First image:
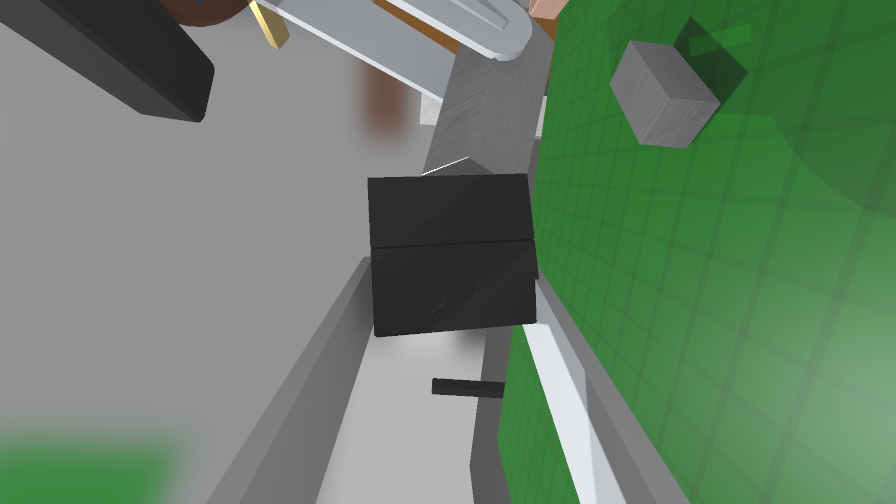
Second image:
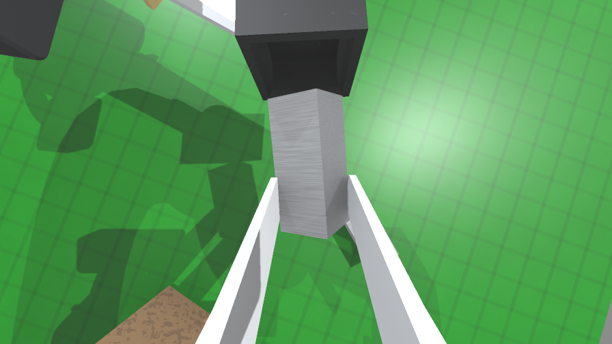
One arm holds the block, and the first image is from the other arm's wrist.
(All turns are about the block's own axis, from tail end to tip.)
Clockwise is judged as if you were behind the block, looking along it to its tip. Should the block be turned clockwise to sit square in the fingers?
yes
